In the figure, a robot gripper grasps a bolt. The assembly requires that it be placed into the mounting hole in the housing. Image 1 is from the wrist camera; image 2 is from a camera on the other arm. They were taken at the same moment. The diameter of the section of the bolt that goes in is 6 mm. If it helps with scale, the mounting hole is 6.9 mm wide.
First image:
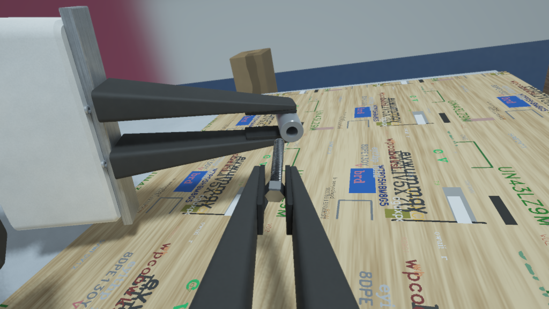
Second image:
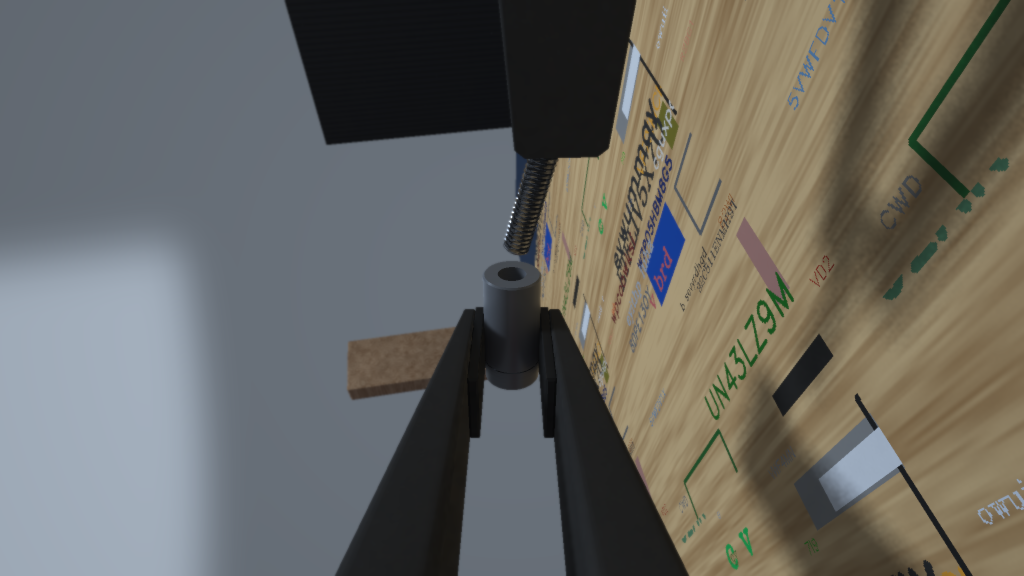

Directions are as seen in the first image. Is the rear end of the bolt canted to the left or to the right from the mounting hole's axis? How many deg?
12° left
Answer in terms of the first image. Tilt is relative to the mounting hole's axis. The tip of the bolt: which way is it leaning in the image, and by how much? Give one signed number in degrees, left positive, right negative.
-12°
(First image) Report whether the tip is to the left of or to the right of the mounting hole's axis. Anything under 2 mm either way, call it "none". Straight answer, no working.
Left
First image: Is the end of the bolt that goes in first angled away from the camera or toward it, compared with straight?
toward
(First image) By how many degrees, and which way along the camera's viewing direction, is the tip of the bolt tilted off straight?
11° toward the camera
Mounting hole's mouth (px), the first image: [292, 131]
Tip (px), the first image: [279, 142]
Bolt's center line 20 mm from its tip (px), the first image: [277, 167]
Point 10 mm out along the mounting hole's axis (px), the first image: [294, 139]
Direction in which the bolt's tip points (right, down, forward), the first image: [0.07, -0.67, 0.74]
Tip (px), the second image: [515, 247]
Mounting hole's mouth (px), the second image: [512, 273]
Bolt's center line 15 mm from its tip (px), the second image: [533, 188]
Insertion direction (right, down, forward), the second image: [0.00, 0.86, 0.51]
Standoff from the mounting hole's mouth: 0.0115 m
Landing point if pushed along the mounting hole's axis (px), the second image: [515, 292]
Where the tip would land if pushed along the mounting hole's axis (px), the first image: [277, 133]
